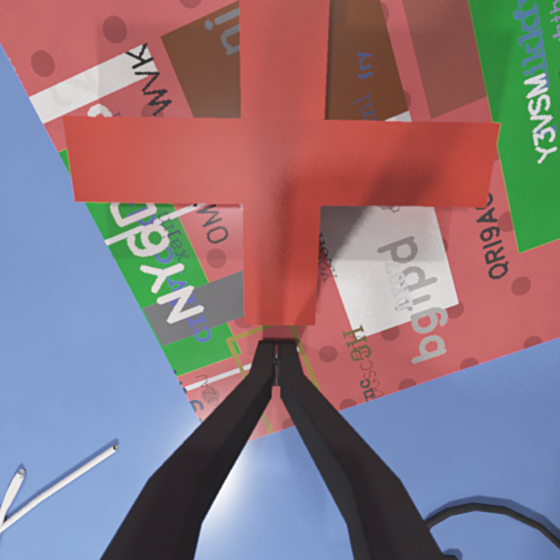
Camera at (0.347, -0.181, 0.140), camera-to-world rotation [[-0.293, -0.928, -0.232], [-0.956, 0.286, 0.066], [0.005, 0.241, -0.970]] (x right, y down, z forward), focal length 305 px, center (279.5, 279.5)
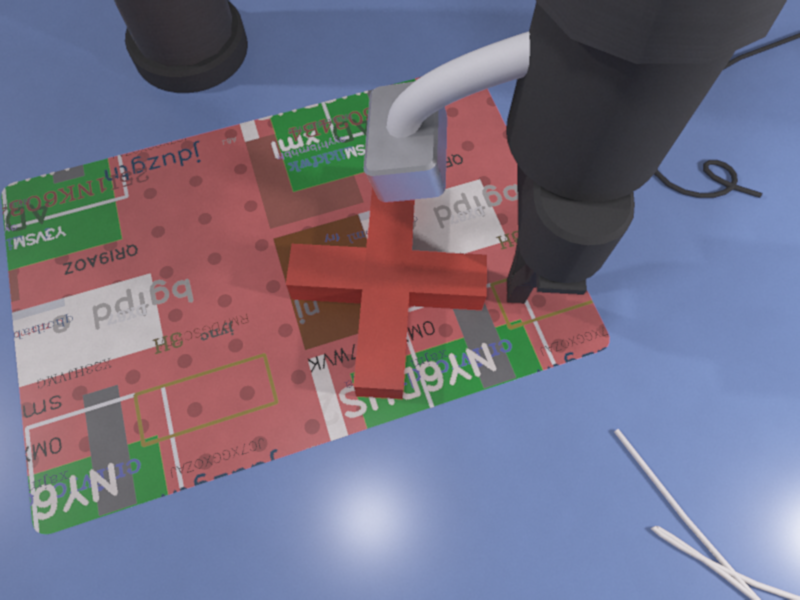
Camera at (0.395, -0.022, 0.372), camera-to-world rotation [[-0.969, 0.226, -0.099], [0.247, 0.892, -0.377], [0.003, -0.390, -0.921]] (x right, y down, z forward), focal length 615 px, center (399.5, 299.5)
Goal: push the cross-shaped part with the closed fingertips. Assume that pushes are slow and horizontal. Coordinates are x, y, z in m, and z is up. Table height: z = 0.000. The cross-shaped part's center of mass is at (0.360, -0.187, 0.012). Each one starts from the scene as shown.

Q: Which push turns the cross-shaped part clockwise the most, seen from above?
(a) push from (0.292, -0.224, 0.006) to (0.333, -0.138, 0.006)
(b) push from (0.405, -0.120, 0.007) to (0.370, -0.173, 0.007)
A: (a)
